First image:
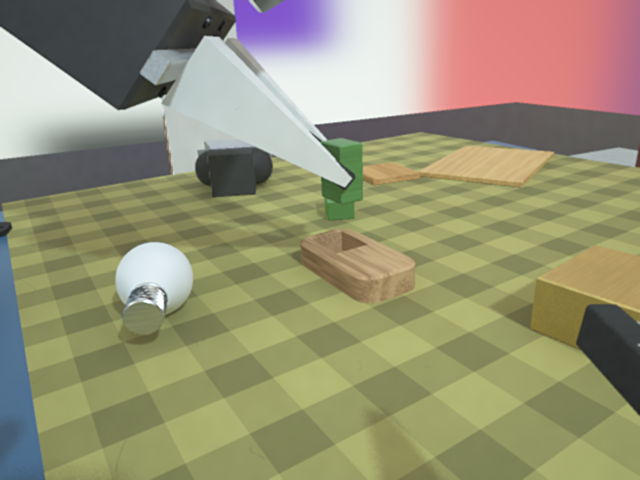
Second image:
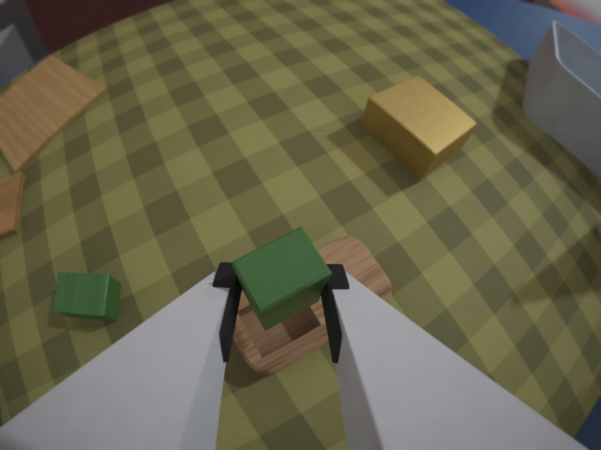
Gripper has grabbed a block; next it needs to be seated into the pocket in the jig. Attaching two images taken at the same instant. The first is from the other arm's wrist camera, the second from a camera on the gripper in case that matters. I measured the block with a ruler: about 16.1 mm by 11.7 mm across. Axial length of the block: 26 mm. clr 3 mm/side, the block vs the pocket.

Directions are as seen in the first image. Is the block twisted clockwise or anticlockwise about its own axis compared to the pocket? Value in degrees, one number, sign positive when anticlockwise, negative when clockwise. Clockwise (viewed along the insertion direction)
0
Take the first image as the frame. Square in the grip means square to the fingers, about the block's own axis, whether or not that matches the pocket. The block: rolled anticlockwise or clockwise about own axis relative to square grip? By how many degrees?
30° anticlockwise
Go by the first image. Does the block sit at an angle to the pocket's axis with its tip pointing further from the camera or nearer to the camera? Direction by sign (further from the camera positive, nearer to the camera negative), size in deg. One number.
0
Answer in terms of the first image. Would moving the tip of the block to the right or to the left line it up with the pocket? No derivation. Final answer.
left
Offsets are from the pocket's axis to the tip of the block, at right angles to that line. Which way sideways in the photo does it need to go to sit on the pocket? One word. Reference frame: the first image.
left
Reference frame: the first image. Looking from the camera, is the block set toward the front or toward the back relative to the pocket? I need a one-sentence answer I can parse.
It is set toward the front.
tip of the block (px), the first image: [342, 198]
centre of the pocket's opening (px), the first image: [339, 241]
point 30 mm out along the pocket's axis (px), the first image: [336, 179]
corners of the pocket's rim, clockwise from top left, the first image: [310, 239], [341, 231], [368, 244], [336, 253]
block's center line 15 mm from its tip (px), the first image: [341, 166]
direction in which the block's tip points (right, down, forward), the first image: [0.04, 0.93, 0.37]
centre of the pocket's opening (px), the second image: [278, 318]
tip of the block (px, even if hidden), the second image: [280, 298]
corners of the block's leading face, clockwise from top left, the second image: [246, 294], [295, 269], [315, 301], [266, 328]
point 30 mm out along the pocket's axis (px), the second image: [277, 297]
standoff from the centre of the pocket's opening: 21.1 mm
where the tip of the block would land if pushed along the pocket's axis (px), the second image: [280, 312]
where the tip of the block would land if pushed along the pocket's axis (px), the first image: [343, 242]
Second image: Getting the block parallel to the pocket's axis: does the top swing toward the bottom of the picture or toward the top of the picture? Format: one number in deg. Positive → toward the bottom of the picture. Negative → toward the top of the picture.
0
